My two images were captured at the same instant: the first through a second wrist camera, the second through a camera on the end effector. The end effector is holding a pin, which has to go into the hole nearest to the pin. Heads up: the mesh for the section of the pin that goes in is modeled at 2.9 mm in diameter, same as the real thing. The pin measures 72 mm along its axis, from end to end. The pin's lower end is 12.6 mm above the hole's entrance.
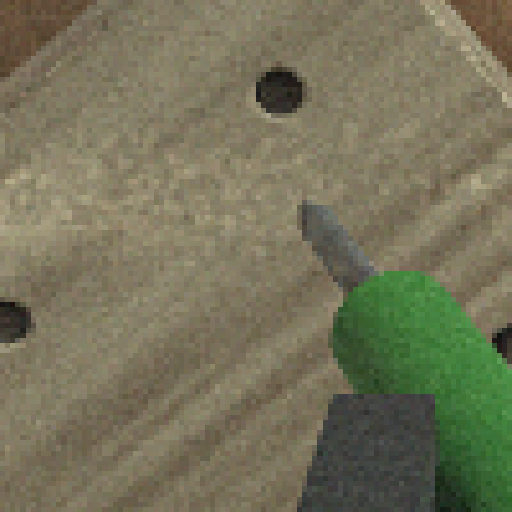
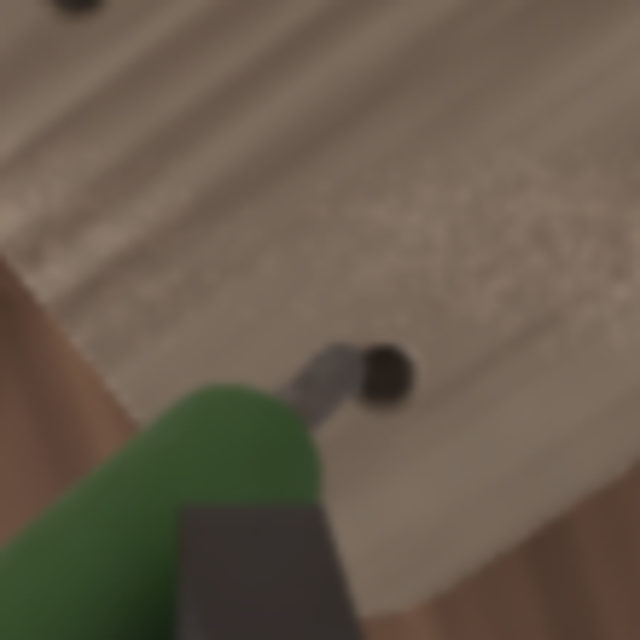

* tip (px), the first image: [303, 203]
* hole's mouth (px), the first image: [279, 94]
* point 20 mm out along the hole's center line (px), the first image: [278, 164]
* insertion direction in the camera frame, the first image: [-0.14, -0.32, 0.94]
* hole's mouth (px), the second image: [384, 376]
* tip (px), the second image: [358, 349]
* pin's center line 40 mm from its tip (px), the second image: [138, 566]
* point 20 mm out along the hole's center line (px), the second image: [384, 489]
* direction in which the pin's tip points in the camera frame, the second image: [0.36, -0.20, 0.91]
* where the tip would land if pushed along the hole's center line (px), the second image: [360, 288]
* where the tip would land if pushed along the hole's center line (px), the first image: [302, 157]

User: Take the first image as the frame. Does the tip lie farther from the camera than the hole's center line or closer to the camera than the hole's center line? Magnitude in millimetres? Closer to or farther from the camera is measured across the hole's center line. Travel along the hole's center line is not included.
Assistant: farther, 5.5 mm

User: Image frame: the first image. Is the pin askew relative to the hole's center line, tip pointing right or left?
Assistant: left

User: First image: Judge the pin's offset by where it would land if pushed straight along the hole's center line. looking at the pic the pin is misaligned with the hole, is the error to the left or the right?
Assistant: to the right

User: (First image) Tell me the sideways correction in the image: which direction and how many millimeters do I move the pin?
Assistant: Left, 1.8 mm

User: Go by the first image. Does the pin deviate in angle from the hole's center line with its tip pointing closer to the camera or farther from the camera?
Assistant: closer

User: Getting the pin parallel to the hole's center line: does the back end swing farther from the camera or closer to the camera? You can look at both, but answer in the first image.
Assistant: closer

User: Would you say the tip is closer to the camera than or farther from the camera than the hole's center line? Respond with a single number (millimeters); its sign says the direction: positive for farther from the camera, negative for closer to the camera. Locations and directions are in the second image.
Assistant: -5.6

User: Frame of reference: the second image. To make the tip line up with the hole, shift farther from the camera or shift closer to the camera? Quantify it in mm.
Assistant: farther, 5.6 mm
